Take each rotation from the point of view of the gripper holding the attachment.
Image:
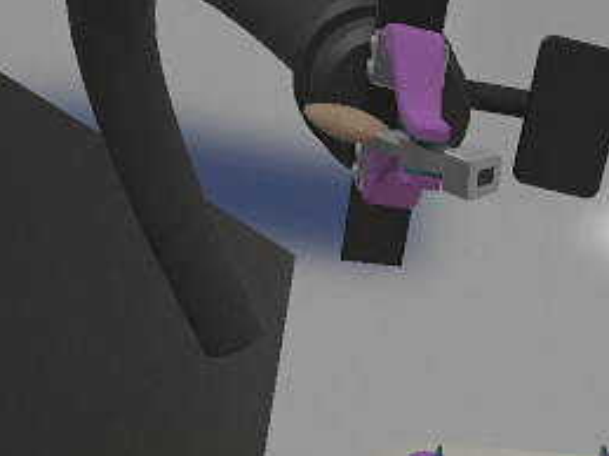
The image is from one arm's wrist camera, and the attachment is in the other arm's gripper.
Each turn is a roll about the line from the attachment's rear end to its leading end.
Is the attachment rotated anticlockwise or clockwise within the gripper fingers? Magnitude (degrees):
Clockwise, 9.8 degrees
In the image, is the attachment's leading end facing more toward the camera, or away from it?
Toward
